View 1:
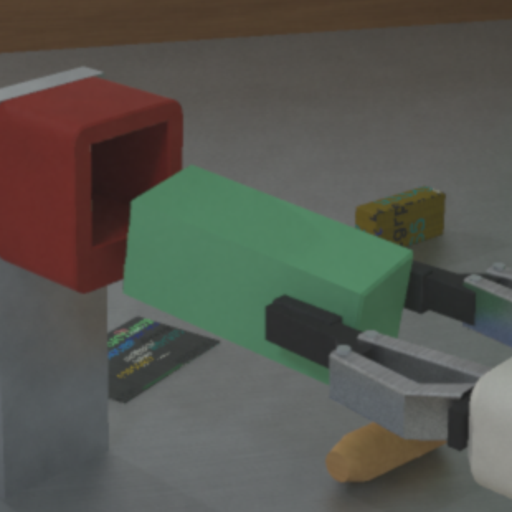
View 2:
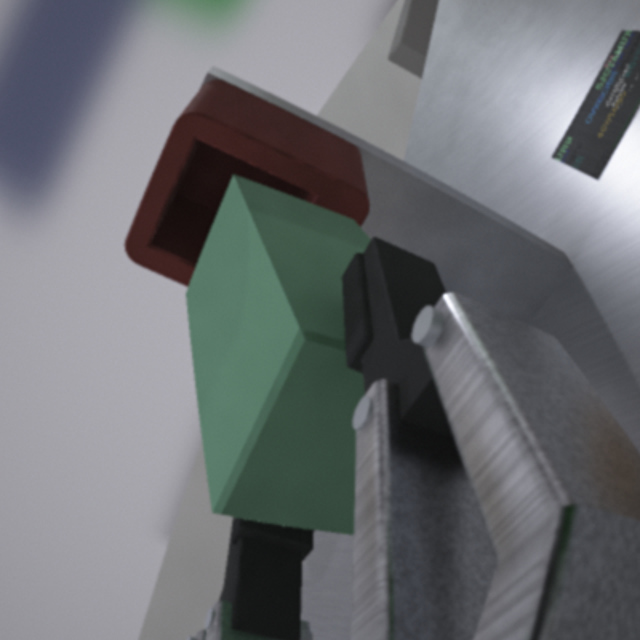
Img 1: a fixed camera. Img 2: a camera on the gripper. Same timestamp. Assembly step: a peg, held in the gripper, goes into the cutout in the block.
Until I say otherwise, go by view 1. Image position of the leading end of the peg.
(155, 227)
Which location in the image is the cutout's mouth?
(132, 184)
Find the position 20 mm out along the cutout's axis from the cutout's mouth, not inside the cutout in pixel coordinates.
(167, 196)
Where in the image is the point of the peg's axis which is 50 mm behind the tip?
(262, 272)
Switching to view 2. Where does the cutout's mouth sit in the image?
(229, 221)
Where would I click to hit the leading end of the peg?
(268, 254)
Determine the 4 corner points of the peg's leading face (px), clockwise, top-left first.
(235, 178), (347, 220), (299, 323), (190, 290)
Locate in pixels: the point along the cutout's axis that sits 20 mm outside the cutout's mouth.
(220, 248)
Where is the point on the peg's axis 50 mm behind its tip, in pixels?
(300, 327)
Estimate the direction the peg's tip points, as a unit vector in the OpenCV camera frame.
[-0.24, -0.42, 0.88]
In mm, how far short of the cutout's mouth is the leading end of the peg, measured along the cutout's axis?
12.2 mm
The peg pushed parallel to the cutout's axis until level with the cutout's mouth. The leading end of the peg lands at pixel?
(271, 237)
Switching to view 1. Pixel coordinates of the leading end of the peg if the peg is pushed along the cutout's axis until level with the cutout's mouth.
(133, 219)
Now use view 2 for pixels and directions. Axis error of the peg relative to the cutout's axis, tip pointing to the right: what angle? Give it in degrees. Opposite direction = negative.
-11.6
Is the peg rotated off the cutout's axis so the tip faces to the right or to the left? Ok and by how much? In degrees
Left, 11.6 deg
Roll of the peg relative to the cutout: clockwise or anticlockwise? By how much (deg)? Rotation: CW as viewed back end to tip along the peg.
Anticlockwise, 2.3 deg
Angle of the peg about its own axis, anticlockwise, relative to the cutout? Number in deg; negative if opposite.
+2.3
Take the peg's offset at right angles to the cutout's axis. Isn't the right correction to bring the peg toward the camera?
Yes
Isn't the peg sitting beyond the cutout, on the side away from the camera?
Yes
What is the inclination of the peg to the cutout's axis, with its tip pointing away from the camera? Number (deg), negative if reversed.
+9.5
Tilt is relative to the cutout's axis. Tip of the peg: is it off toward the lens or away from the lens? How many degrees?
Away from the lens, 9.5°
